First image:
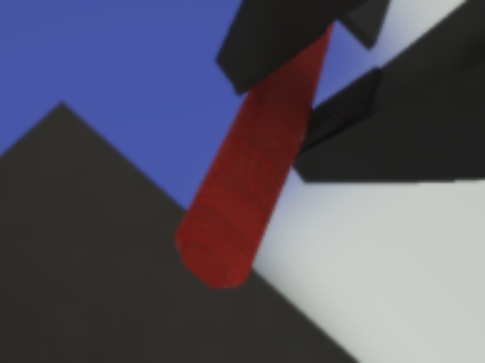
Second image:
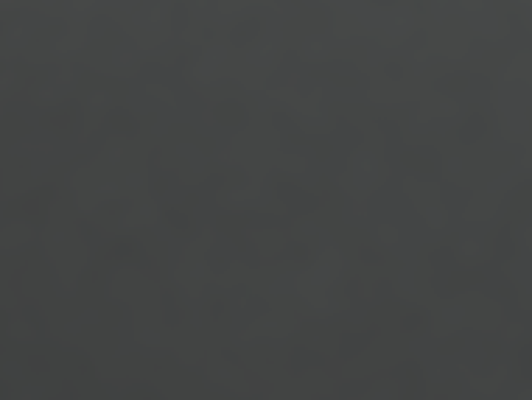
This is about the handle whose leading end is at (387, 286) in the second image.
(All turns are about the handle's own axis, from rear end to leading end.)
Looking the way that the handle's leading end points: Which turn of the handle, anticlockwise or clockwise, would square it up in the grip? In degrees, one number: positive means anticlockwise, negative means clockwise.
13

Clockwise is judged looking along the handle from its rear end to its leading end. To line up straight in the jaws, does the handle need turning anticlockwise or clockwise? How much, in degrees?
anticlockwise, 13°
